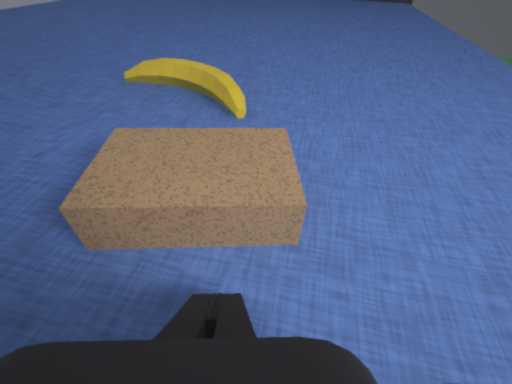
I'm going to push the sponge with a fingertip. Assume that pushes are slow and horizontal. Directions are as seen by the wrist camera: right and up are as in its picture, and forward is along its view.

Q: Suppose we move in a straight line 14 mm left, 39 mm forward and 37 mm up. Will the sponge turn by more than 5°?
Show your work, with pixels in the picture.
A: The push goes from (217, 311) to (200, 202).
In the picture, it goes mostly up.
The center of mass is at (199, 181).
The push's line passes through the center of mass.
Pushing up, through the center of mass, slides it with almost no turn.
Answer: No
